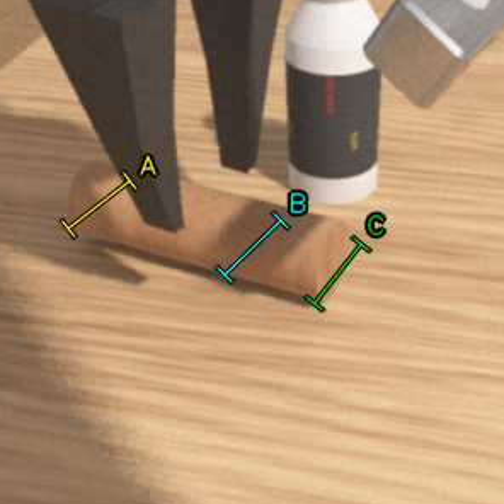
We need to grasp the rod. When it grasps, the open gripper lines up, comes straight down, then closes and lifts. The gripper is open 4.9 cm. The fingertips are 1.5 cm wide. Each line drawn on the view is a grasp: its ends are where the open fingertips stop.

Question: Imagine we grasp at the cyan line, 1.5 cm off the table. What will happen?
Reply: It's held firmly, and lifts cleanly.
